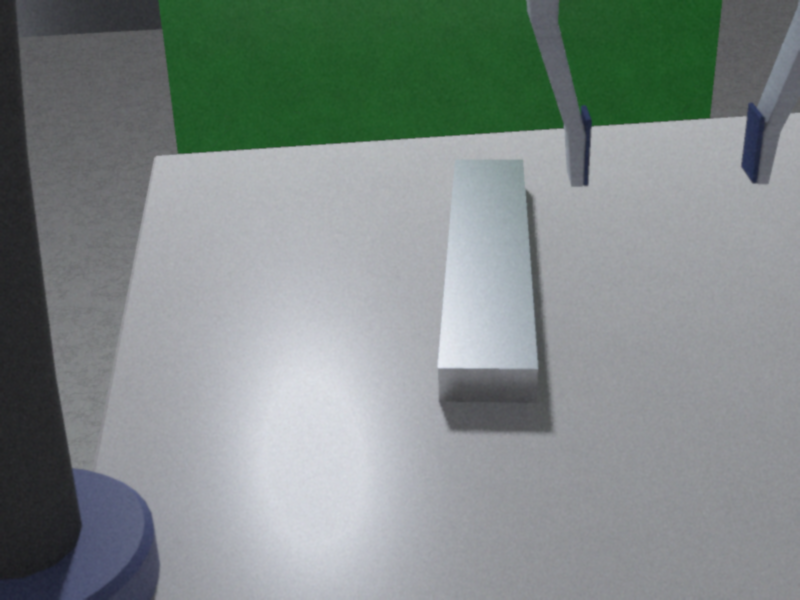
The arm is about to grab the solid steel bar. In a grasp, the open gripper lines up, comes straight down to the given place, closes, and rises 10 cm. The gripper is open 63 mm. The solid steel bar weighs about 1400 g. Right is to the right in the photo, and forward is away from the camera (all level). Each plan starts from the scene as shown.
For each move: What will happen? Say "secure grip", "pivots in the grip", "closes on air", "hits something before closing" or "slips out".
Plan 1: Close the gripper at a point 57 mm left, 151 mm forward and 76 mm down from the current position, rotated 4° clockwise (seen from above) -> closes on air
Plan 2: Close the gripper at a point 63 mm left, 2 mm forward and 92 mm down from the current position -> pivots in the grip
